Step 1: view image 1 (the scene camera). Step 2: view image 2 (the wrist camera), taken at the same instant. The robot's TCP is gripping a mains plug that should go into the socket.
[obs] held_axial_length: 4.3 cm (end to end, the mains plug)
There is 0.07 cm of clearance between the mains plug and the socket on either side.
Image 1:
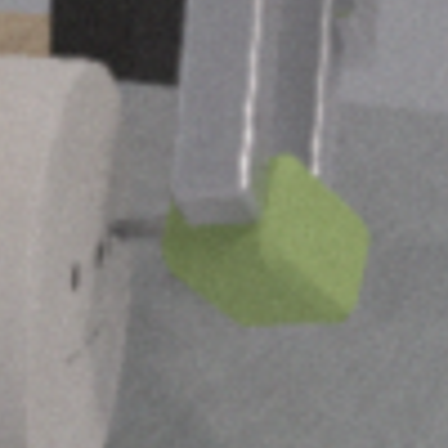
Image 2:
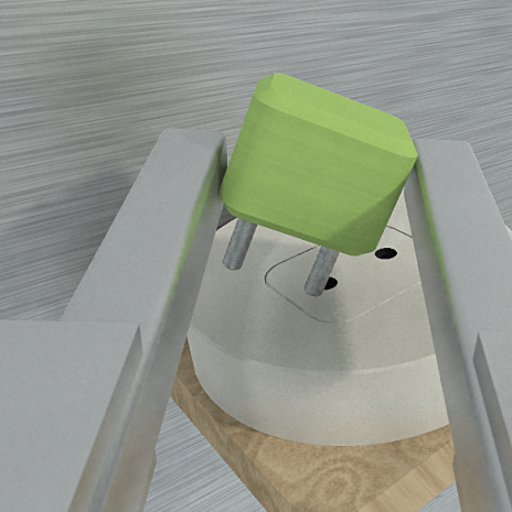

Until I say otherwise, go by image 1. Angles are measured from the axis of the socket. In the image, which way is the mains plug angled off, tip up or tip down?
Tip down
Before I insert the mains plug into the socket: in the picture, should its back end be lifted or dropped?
Dropped
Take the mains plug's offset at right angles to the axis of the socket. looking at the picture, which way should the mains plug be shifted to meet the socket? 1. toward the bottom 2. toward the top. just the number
1
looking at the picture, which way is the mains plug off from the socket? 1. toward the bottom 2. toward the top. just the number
2
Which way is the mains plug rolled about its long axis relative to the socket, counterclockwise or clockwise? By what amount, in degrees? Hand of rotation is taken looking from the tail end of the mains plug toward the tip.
clockwise, 37°
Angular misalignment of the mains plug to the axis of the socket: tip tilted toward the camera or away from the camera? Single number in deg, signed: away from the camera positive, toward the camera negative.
26
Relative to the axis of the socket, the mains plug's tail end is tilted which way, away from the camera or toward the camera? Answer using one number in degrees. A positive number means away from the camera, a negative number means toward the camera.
-26
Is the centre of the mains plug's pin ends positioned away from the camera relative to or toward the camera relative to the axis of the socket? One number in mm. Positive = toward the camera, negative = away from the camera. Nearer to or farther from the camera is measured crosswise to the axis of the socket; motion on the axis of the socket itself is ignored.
-22
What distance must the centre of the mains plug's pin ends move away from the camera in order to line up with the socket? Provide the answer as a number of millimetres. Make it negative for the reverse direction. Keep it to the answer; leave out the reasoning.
-22
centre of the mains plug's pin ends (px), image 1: (145, 250)
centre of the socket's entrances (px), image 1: (87, 265)
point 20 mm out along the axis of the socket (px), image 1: (190, 273)
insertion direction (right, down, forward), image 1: [-0.99, -0.10, 0.14]
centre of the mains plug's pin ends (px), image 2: (272, 279)
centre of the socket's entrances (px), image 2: (356, 267)
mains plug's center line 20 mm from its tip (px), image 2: (303, 201)
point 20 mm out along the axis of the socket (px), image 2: (350, 194)
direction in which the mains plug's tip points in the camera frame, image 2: [-0.37, 0.87, 0.32]
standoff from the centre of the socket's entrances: 6 mm
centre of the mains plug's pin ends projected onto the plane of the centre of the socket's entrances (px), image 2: (275, 303)
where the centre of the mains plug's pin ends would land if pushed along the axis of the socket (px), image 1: (113, 247)
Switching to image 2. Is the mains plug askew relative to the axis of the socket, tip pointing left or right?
left
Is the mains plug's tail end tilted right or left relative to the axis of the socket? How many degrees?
right, 26°
